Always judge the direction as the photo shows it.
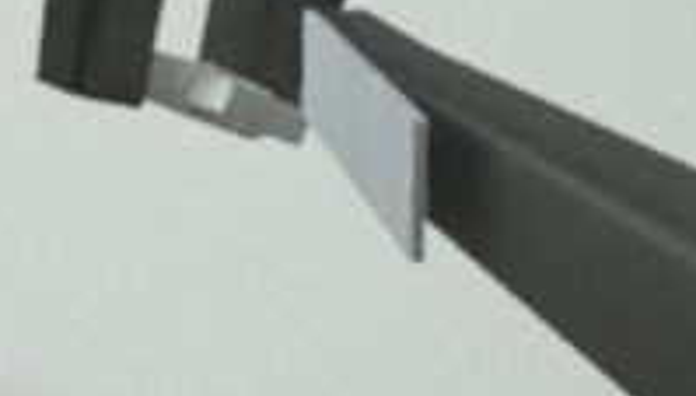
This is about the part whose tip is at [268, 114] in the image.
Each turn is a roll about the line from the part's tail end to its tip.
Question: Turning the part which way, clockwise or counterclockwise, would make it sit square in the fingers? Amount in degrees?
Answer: 12 degrees counterclockwise

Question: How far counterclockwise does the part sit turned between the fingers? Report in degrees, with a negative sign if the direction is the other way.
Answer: -12
